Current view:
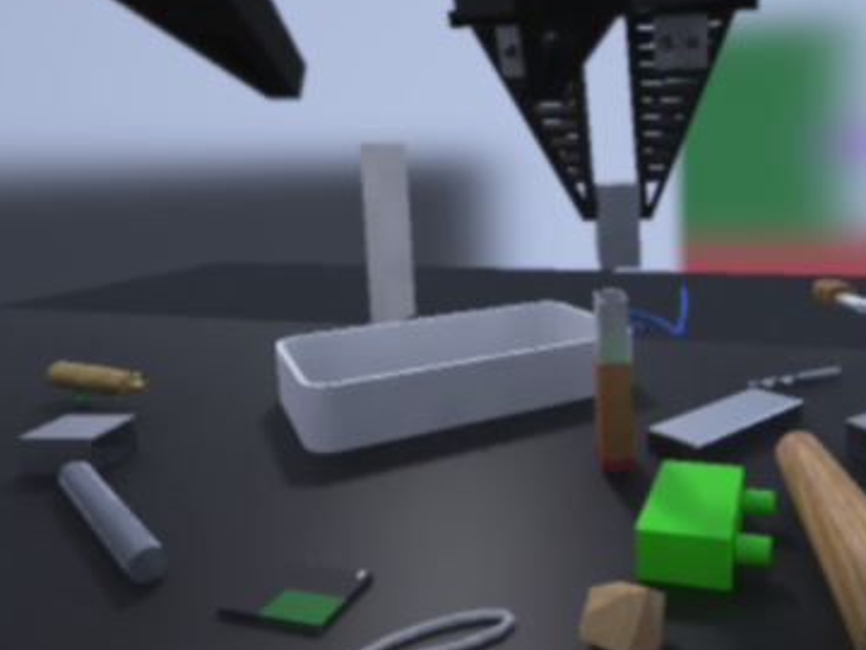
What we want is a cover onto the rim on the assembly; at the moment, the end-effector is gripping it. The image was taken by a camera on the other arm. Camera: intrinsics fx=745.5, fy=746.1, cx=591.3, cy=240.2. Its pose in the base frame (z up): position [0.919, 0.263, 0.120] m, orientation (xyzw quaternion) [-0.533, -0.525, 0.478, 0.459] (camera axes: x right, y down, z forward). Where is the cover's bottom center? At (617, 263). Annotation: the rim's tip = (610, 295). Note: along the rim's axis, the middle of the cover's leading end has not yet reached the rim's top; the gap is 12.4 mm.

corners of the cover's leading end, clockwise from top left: (596, 258), (633, 257), (640, 268), (600, 269)
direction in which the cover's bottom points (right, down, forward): [0.03, 0.99, 0.13]
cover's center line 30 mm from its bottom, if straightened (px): (615, 183)
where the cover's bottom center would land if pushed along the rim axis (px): (618, 295)
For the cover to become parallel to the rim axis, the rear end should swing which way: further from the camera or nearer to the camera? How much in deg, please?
further, 1 degree
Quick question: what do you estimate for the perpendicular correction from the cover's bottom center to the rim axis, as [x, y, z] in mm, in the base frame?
[-0.8, -3.1, 0.0]
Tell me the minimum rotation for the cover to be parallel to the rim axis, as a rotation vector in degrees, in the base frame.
[0, -1, 0]
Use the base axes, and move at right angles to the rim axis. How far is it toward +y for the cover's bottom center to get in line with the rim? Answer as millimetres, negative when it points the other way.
-3
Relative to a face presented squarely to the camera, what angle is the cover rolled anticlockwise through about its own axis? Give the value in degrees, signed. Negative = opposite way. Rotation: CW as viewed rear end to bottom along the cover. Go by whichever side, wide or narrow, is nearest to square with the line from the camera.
5
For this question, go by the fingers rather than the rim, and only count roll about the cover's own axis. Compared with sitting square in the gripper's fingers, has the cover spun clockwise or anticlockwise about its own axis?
anticlockwise
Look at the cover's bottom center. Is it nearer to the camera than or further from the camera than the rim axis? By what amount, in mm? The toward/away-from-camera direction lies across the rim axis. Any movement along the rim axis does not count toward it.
Unclear from this view: somewhere between 6 mm nearer and 14 mm further. A closer look or another angle would help.
